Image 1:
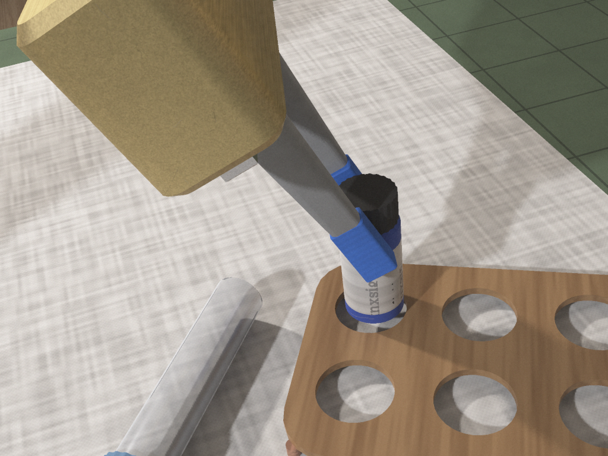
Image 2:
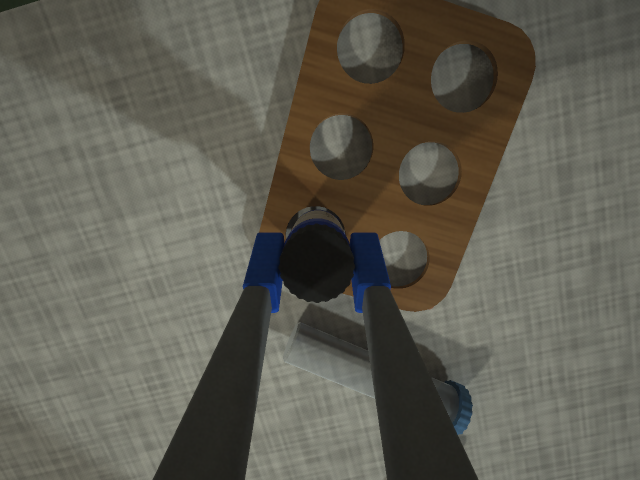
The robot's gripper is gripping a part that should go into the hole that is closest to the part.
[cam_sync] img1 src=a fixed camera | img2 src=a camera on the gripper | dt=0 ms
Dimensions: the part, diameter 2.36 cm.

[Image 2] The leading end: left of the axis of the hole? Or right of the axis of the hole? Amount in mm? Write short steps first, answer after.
Leading end at [317, 233], hole at [315, 236]
Gap along the axis ≈ 1.2 mm
Pushed straight in, it lands at [317, 233]
Its miss has a component of 2.2 px right
Scale that way ≈ 2.07 px/mm
Offset = 2.2 / 2.07 = 1.1 mm
=> Right, 1.1 mm
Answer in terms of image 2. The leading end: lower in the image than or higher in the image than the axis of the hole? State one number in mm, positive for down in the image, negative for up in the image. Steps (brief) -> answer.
Leading end at [317, 233], hole at [315, 236]
Gap along the axis ≈ 1.2 mm
Pushed straight in, it lands at [317, 233]
Its miss has a component of 3.1 px up in the image
Scale that way ≈ 2.04 px/mm
Offset = 3.1 / 2.04 = 1.5 mm
=> -1.5
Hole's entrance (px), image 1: [370, 306]
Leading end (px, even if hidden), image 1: [374, 305]
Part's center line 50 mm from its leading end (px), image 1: [367, 208]
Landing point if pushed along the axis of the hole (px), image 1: [374, 307]
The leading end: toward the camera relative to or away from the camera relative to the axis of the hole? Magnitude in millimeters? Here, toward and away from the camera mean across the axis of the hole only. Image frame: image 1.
Toward, 0.9 mm
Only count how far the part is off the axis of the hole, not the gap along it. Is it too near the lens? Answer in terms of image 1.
Yes
